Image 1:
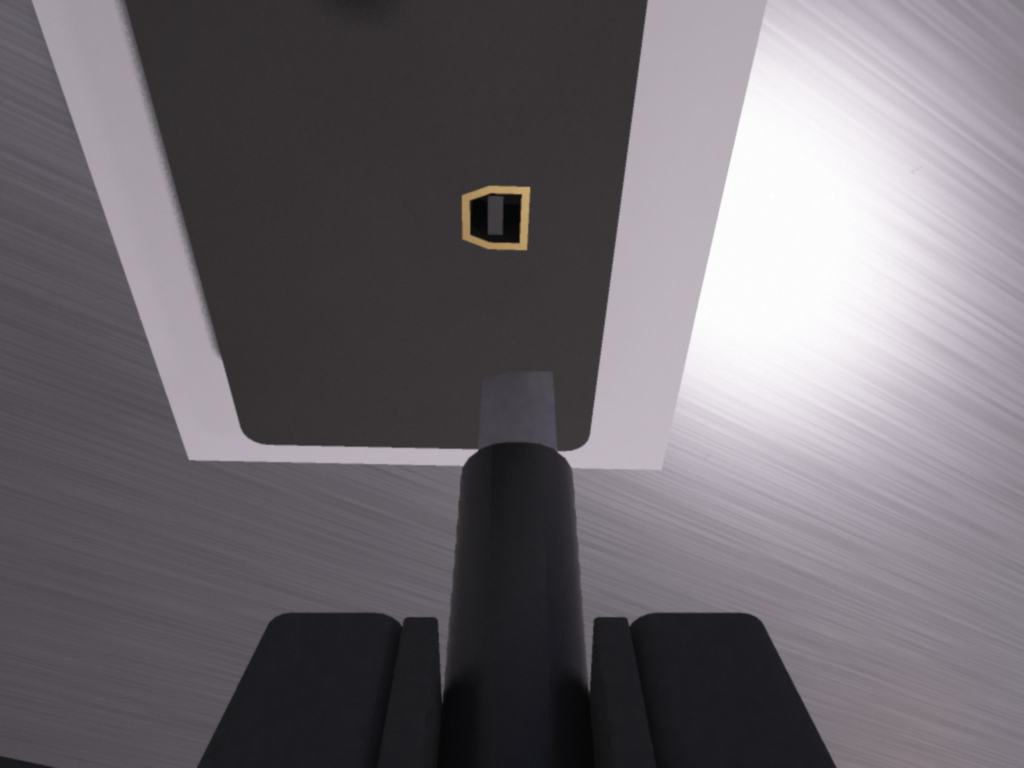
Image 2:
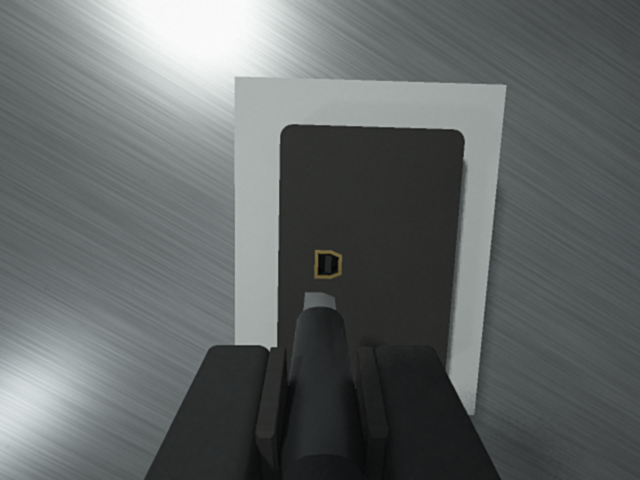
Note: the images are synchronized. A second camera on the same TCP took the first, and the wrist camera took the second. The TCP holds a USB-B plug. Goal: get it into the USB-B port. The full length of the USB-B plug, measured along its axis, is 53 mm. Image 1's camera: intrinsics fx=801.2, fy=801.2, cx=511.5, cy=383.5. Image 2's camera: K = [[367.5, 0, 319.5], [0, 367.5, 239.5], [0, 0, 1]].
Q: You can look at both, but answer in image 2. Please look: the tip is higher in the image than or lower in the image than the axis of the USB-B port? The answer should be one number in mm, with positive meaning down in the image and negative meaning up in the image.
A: 2.0
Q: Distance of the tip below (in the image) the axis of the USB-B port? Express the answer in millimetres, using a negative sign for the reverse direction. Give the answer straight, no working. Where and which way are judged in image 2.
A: 2.0
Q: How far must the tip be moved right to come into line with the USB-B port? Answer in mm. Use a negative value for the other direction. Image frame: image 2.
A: 3.0
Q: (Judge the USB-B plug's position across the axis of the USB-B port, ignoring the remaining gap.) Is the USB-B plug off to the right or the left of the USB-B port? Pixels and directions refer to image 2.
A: It's off to the left.
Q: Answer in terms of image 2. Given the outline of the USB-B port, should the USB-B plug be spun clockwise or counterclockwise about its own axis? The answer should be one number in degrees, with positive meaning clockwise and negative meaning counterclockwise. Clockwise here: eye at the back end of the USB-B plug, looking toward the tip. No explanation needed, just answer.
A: 1.7
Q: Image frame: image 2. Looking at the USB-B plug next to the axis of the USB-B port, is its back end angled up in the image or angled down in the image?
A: down
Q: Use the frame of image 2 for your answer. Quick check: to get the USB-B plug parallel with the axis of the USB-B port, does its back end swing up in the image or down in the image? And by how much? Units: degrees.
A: 3.2° up
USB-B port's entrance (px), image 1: (495,218)
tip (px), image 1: (517,400)
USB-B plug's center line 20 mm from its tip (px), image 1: (516,545)
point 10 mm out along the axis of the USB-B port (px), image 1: (494,254)
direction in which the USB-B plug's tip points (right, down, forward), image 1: [0.01, -0.62, 0.79]
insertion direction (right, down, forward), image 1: [0.00, -0.66, 0.75]
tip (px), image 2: (319,307)
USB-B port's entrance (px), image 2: (328,264)
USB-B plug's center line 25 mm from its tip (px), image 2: (320,358)
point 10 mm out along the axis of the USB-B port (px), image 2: (328,270)
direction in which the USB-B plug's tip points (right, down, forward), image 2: [-0.01, -0.20, 0.98]
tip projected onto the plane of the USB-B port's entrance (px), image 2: (319,270)
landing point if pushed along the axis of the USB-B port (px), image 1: (515,206)
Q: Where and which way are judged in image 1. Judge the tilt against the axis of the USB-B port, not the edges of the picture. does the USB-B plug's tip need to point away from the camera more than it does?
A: no
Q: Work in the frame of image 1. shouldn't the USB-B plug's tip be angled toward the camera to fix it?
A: yes
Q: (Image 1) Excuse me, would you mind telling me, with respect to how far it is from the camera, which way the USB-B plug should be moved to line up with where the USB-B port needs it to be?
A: Farther from the camera
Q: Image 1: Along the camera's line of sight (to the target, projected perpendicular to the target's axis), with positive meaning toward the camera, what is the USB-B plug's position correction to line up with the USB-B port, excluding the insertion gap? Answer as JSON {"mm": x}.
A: {"mm": -2.1}
